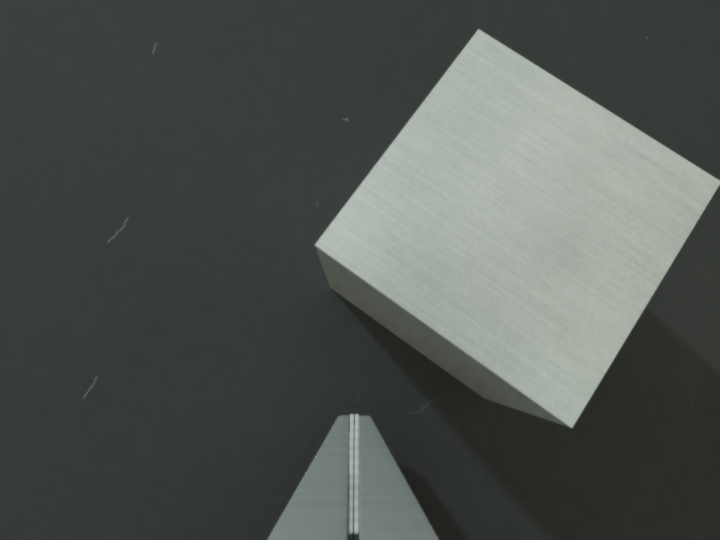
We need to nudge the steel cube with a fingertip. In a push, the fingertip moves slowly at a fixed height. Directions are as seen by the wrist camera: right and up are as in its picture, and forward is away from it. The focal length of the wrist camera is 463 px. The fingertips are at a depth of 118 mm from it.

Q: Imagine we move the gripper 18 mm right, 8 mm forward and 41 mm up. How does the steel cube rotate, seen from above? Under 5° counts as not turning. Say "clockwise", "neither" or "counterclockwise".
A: clockwise
